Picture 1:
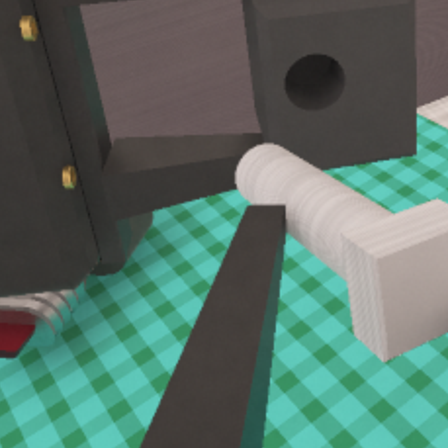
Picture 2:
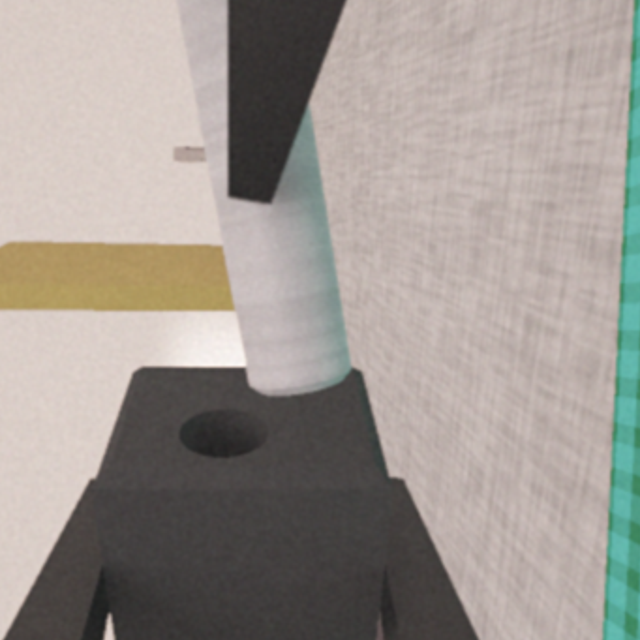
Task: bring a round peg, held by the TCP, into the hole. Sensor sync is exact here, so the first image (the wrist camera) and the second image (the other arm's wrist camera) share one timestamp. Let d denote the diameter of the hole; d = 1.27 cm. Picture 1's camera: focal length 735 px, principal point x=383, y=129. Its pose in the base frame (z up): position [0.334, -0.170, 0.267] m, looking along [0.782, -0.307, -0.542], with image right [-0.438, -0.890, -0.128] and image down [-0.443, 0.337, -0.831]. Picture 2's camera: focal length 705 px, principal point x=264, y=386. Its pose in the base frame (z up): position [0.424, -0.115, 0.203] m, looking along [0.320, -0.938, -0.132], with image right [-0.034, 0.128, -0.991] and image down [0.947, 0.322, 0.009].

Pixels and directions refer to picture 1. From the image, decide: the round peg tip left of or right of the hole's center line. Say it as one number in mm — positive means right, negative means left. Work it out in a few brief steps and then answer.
Tip at x=263, y=172, hole at x=315, y=82
Gap along the axis ≈ 15.4 mm
Pushed straight in, it lands at x=253, y=135
Its miss has a component of 75.7 px left
Scale that way ≈ 4.88 px/mm
Offset = 75.7 / 4.88 = 15.5 mm
So: -15.5
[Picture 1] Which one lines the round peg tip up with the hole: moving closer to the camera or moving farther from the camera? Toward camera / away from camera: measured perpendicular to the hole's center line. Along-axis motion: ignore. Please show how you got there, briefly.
Picture 1: tip at x=263, y=172, hole at x=315, y=82
Picture 2: tip at x=301, y=383, hole at x=224, y=432
Let g be the gap along the axis, d the offset away from picture 1's camera, and s the offset to the right in picture 1
s ≈ -15.5 mm
In picture 1 it looks 11.1 mm out along the axis: 0.43 g + 0.89 d + 0.11 s = 11.1
In picture 2 it looks 5.2 mm out along the axis: 0.84 g + 0.08 d + 0.53 s = 5.2
Solving: g = 15.3 mm, d = 7.0 mm
So: closer
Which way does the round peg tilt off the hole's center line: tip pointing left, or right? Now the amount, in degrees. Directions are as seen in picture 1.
left, 18°
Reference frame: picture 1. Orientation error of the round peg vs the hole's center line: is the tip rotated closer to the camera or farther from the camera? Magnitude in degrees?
farther, 7°
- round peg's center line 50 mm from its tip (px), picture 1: x=407, y=273
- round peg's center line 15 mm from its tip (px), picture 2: x=278, y=251
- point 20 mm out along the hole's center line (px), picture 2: x=219, y=299
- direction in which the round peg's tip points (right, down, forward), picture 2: [0.18, 0.96, 0.21]
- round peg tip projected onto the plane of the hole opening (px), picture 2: x=298, y=491
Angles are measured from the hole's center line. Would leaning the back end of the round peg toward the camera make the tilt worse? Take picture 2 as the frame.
No
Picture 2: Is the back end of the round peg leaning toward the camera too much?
No
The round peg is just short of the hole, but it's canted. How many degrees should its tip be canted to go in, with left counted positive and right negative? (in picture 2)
+10°
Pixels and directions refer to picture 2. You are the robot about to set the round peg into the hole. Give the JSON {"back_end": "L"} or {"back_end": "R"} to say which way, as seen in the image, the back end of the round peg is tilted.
{"back_end": "L"}
